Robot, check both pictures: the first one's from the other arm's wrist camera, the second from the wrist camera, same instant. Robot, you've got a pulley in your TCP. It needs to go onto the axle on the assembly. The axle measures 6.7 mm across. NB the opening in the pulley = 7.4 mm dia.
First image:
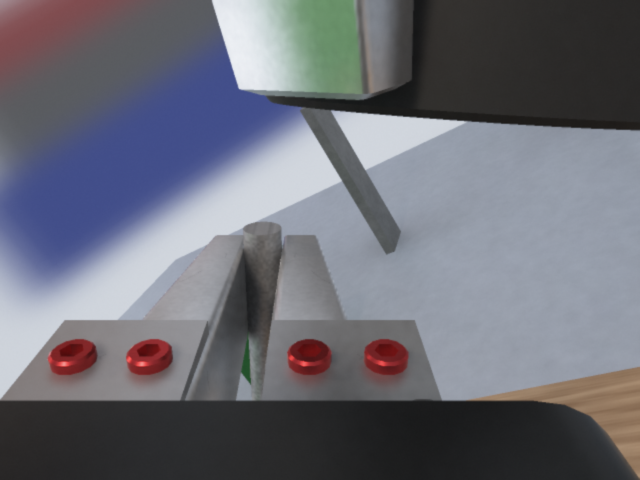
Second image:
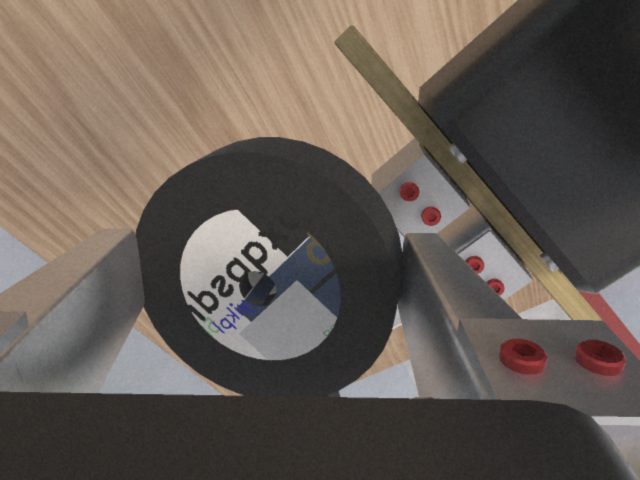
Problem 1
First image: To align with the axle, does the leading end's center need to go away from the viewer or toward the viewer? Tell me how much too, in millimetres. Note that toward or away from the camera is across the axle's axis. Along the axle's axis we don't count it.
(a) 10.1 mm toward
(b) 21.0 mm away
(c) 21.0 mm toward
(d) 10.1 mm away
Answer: d
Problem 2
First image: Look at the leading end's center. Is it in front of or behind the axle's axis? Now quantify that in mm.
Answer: in front, 10.1 mm
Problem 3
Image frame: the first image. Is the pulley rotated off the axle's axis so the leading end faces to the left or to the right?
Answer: left
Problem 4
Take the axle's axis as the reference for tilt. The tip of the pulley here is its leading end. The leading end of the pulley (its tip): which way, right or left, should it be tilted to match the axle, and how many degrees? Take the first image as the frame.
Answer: Right, 3°
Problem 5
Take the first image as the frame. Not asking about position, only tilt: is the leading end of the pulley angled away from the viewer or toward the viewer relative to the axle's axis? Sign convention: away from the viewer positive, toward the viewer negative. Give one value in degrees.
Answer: -5
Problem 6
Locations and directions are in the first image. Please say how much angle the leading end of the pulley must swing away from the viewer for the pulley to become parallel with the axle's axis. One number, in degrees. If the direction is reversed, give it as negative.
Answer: 5
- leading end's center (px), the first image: (453, 112)
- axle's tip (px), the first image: (262, 228)
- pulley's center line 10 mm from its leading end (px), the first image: (464, 34)
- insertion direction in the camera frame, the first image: [0.00, 0.93, 0.37]
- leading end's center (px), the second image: (279, 258)
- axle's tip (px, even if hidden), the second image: (335, 327)
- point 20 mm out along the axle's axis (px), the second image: (327, 372)
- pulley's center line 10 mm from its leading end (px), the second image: (264, 279)
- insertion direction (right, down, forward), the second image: [0.14, -0.36, 0.92]
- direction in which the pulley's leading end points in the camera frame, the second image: [0.24, -0.37, 0.90]
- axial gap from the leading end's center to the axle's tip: 21.4 mm
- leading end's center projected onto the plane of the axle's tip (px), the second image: (296, 224)
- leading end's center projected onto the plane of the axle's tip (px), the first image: (439, 255)
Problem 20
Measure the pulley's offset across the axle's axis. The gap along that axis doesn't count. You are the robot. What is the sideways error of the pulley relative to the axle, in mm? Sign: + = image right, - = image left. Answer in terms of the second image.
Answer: -17.2 mm
